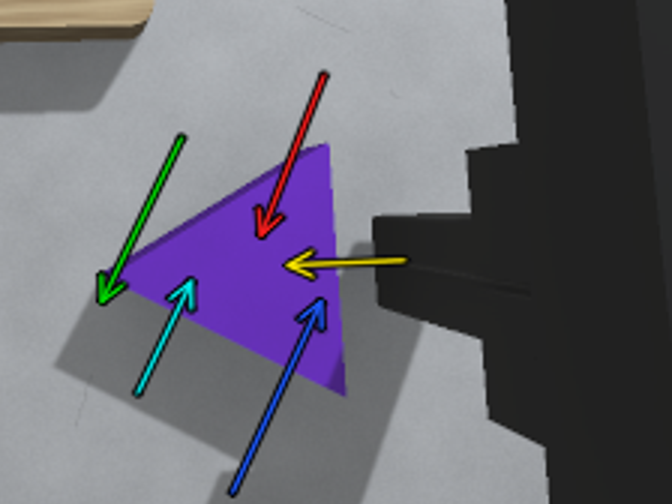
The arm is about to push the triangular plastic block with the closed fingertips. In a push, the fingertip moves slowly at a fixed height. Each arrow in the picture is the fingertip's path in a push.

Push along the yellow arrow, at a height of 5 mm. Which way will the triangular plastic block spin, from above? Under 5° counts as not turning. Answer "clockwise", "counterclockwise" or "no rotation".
no rotation
